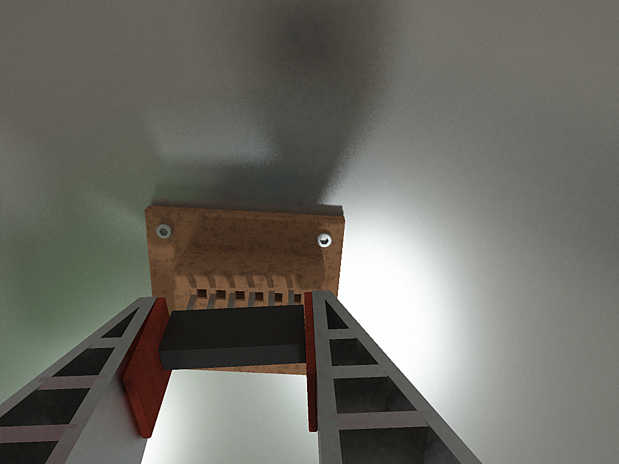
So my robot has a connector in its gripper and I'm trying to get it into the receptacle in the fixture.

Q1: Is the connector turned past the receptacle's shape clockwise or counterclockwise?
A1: counterclockwise
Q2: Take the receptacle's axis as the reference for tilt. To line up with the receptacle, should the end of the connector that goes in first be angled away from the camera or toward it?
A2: away
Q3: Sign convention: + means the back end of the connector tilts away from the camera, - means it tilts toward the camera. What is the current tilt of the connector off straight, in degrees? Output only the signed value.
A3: +4
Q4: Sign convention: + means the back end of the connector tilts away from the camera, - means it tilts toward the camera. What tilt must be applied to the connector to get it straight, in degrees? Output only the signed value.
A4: -4
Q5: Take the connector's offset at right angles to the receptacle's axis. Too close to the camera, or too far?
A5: Too close.
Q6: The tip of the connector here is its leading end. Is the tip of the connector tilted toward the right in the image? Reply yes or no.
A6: no
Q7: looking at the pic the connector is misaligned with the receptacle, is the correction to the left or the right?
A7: to the right
